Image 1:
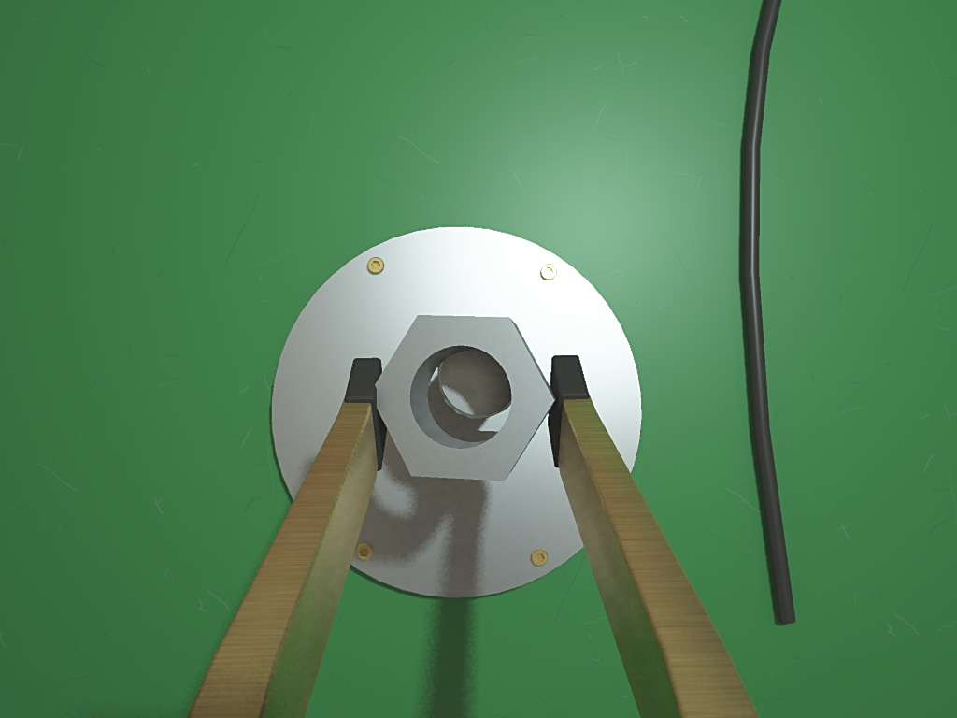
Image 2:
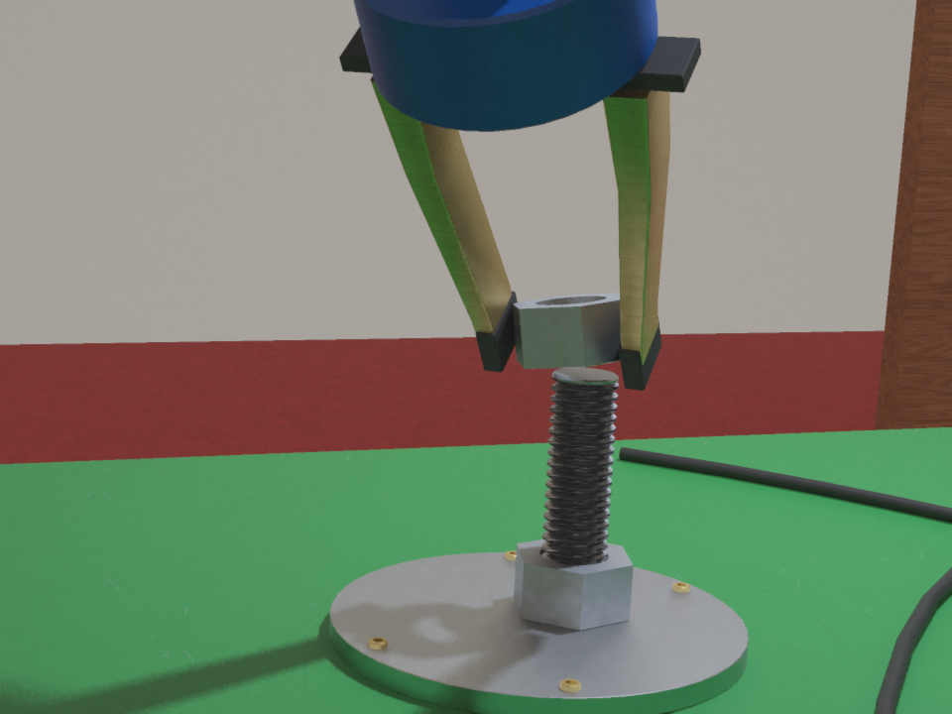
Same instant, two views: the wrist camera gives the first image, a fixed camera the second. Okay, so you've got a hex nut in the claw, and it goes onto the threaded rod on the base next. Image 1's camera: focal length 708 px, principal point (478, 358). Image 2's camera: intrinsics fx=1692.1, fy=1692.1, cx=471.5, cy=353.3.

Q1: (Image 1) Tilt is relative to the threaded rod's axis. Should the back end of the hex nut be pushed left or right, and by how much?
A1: Right, 9°
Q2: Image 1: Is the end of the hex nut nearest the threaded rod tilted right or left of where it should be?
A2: right
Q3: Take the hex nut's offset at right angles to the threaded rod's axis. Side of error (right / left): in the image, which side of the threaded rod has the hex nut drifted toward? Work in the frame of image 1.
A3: Left
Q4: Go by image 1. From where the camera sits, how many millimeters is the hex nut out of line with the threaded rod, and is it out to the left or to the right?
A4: 2.1 mm, to the left
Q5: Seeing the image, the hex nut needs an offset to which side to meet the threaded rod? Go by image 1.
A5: The right
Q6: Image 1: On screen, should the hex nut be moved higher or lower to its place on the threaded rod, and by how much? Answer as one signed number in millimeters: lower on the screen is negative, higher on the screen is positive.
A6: +5.4 mm
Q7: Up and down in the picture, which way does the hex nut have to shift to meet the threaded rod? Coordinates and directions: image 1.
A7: Up
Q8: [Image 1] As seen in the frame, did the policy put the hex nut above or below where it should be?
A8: Below
